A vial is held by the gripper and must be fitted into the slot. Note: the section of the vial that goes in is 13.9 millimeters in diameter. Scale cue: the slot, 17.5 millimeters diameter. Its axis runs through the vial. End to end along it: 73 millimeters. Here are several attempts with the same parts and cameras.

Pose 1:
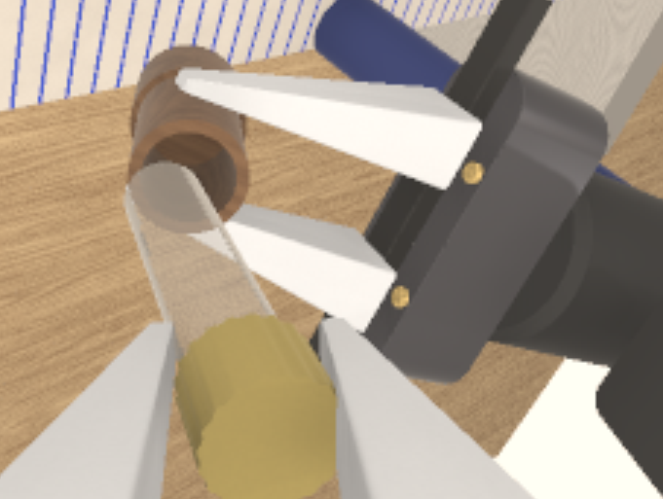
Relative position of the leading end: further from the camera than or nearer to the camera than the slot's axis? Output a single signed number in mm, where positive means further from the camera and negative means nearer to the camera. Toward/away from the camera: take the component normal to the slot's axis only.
2.4
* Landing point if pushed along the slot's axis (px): (163, 189)
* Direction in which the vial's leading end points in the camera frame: [-0.28, -0.37, 0.89]

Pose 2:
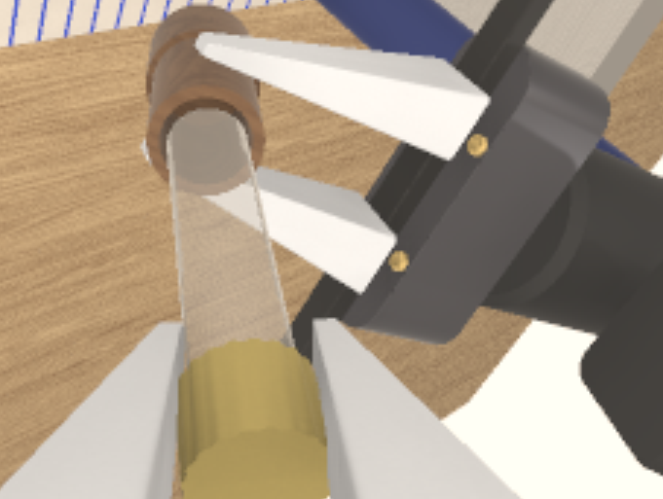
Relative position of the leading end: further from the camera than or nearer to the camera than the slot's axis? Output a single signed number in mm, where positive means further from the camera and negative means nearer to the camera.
-4.4
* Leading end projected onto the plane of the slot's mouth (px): (205, 119)
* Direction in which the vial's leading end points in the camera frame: [-0.15, -0.56, 0.81]

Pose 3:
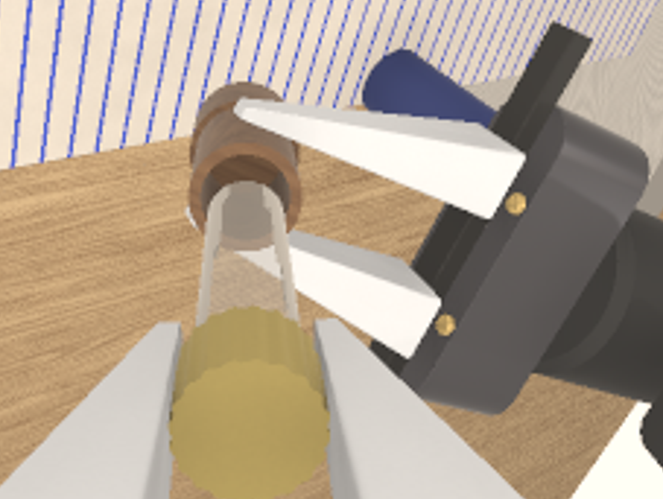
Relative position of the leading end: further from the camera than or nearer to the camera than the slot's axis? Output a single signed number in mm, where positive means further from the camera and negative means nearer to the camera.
0.0
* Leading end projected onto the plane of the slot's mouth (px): (245, 198)
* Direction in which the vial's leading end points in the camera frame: [-0.04, -0.30, 0.95]

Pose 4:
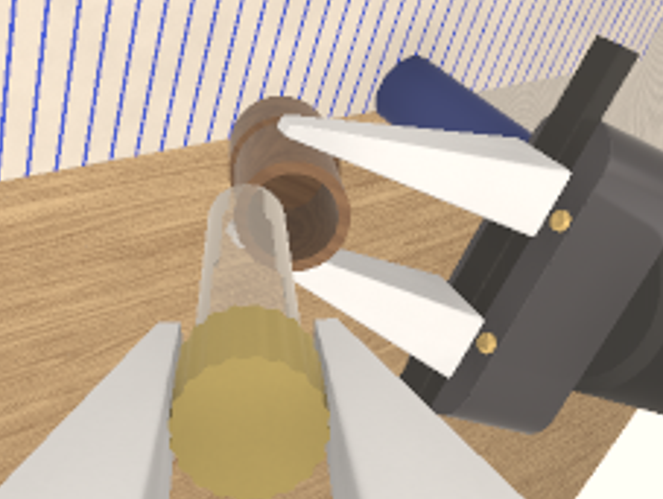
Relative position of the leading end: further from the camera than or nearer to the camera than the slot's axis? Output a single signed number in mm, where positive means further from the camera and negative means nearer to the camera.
-2.6
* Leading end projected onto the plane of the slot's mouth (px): (246, 209)
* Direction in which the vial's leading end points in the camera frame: [-0.04, -0.29, 0.96]

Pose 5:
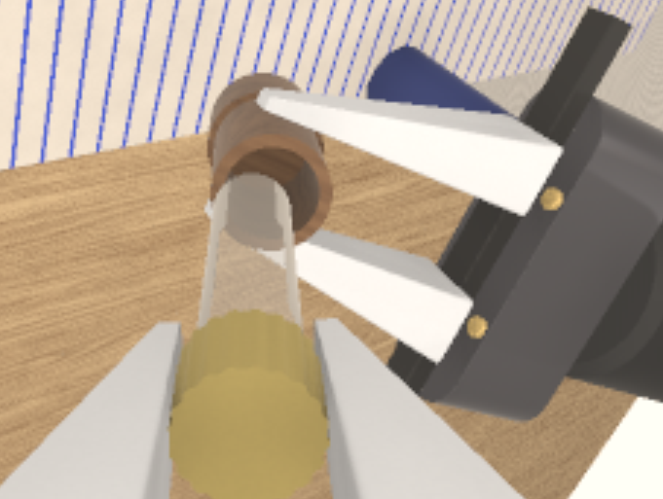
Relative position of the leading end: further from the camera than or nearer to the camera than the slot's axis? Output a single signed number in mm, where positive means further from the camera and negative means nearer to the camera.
2.3
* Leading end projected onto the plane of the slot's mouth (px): (251, 207)
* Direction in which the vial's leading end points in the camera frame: [-0.02, -0.33, 0.94]

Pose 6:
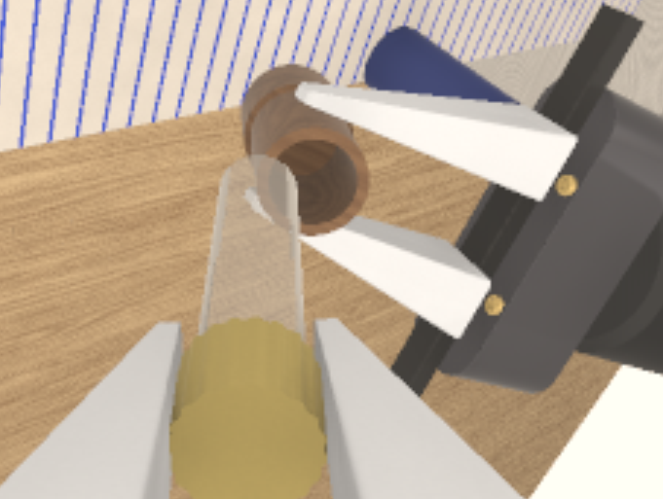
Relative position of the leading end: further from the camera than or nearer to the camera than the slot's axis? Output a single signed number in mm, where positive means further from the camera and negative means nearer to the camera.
-5.3
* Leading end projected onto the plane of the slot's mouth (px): (255, 169)
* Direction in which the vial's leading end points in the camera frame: [0.00, -0.40, 0.92]

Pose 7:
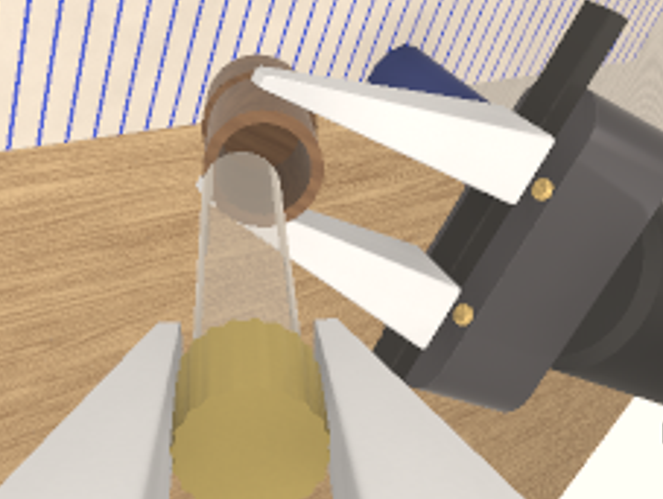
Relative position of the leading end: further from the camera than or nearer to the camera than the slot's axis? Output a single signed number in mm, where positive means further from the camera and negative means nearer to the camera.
2.0
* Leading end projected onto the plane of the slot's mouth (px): (241, 181)
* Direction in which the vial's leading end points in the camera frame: [-0.05, -0.41, 0.91]

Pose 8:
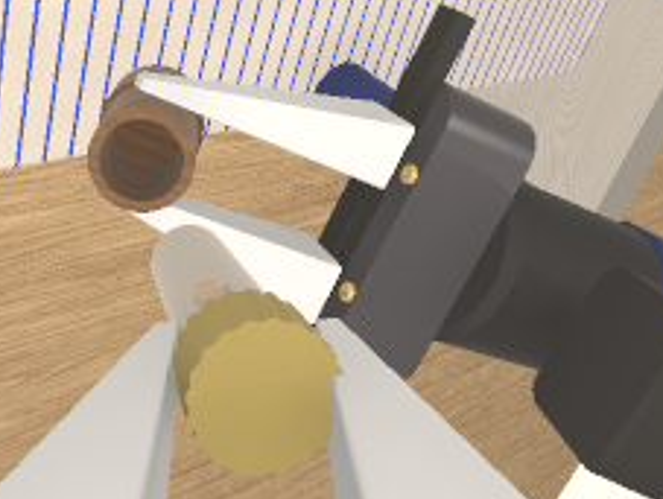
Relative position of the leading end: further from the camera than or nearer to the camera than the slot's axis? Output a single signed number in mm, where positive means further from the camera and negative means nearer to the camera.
10.6
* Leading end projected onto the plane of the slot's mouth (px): (191, 219)
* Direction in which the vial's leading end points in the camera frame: [-0.21, -0.13, 0.97]
